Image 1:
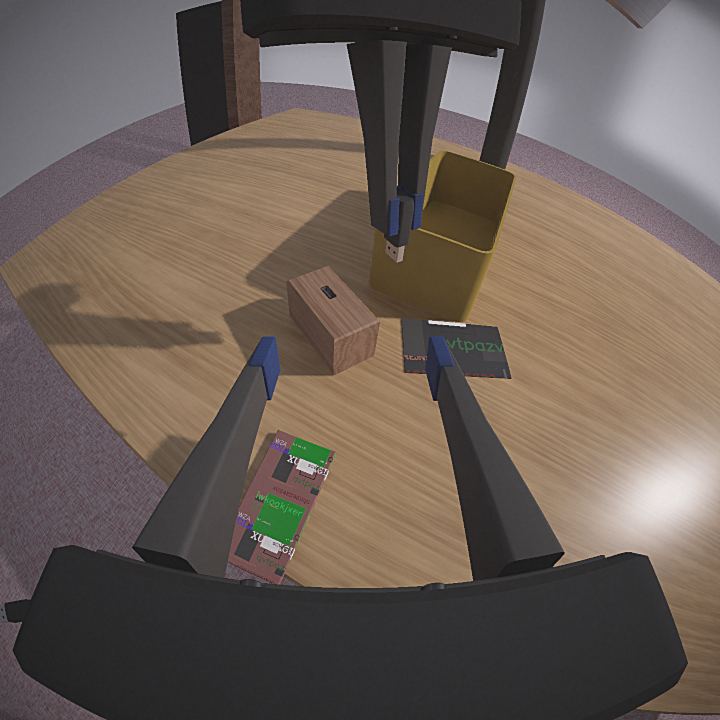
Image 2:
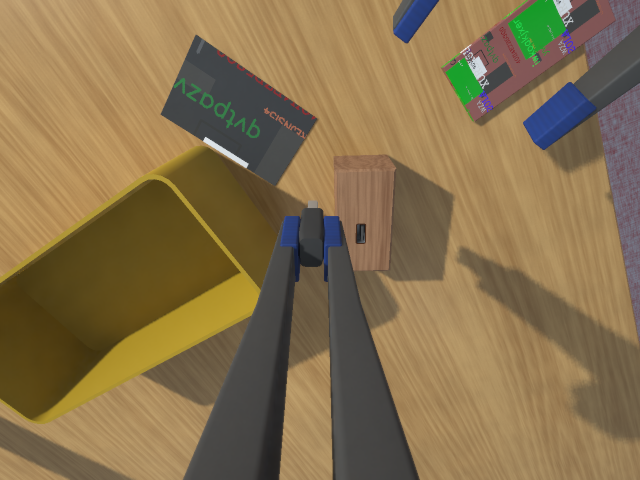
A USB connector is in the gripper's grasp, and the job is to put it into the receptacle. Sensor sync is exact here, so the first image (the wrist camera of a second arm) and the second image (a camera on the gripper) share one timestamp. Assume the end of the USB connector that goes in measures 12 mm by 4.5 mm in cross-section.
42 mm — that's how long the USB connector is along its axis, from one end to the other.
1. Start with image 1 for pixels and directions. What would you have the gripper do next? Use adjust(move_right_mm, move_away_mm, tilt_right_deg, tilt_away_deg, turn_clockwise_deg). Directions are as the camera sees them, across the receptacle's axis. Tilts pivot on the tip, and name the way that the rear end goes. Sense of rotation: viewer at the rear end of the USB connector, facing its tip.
adjust(-40.3, 8.7, 2, 0, -2)
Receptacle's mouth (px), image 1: [328, 292]
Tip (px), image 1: [393, 256]
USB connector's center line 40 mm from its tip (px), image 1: [401, 198]
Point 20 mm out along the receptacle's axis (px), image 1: [328, 270]
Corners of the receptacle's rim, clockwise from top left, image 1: [320, 288], [327, 286], [336, 296], [329, 298]
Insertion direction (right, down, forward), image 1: [-0.07, 0.60, 0.80]
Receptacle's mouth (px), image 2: [360, 233]
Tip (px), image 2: [313, 212]
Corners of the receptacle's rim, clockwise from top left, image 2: [356, 224], [365, 224], [364, 242], [356, 243]
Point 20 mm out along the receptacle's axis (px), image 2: [363, 248]
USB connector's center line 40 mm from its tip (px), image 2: [311, 251]
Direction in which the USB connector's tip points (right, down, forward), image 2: [0.00, -0.44, 0.90]
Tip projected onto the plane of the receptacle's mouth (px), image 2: [315, 186]
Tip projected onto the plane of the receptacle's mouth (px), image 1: [385, 305]
